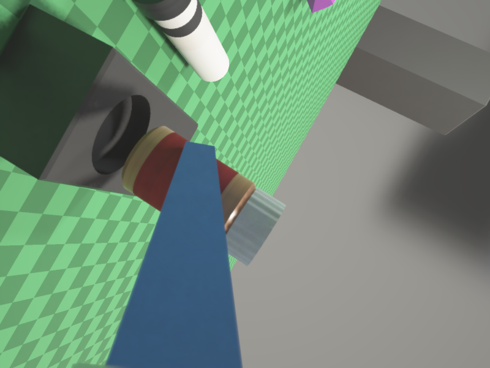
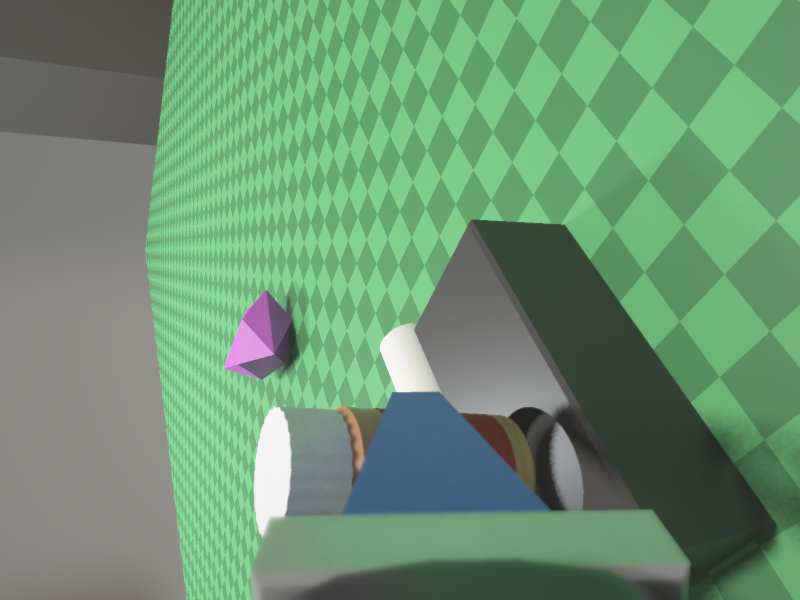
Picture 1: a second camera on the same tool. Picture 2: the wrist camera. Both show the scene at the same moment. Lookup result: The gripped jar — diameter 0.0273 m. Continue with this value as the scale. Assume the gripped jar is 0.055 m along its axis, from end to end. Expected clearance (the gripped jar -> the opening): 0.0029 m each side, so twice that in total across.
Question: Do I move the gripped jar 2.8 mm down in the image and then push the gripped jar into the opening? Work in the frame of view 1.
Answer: Not yet. That move goes the wrong way. Swing the gripped jar's rear end 3° up in the image and 7° toward the camera, pivoting on its leading end. Move the gripped jar 2.8 mm up in the image. Then guide it straight in.
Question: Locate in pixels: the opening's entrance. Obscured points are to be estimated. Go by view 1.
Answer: (123, 135)
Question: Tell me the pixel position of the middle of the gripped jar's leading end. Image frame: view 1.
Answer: (141, 154)
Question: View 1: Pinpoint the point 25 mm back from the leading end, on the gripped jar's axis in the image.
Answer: (197, 191)
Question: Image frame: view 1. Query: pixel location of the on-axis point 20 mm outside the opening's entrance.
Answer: (167, 160)
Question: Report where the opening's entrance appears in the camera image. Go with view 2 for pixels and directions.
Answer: (535, 476)
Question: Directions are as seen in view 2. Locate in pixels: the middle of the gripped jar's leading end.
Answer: (504, 475)
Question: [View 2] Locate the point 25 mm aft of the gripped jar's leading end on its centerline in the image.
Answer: (407, 474)
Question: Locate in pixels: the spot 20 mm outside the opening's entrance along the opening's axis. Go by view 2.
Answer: (464, 487)
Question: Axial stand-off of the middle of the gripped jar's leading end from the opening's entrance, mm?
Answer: 10.2 mm
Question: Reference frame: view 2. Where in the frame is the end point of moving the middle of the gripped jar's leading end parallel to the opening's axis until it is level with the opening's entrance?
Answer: (540, 470)
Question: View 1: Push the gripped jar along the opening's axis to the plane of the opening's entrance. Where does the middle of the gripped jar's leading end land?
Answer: (119, 142)
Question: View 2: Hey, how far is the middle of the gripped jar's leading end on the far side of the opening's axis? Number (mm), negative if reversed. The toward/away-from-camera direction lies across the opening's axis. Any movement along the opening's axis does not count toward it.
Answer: -2.5
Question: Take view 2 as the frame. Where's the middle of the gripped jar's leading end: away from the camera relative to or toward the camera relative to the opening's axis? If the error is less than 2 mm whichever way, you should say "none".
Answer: Toward
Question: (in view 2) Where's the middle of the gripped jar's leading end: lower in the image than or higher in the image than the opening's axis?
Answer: Higher
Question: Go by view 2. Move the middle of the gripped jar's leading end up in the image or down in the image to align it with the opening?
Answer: Down
